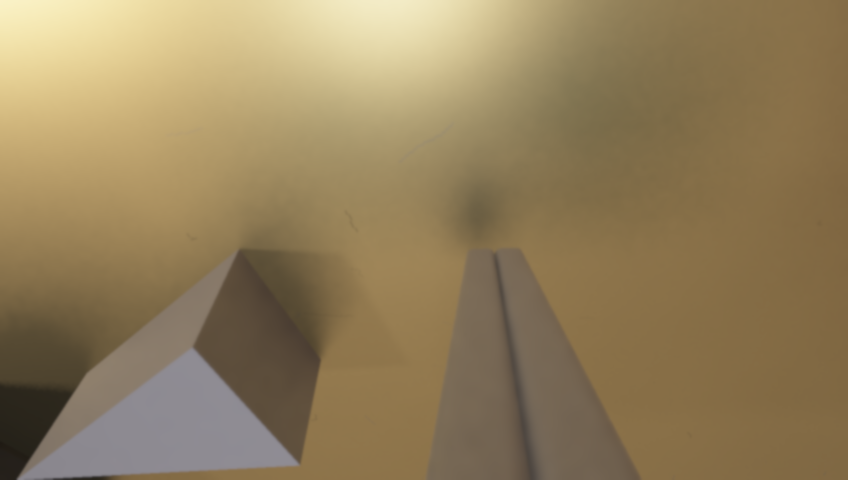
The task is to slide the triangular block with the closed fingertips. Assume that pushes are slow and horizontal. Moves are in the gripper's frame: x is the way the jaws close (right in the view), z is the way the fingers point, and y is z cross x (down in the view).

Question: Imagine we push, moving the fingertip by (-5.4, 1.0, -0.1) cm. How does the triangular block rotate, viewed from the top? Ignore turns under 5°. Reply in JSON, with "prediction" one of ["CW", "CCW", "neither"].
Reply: {"prediction": "CCW"}

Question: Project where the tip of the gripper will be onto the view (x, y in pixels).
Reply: (179, 336)

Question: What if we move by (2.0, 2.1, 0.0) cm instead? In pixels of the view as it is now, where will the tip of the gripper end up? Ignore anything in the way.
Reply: (588, 359)
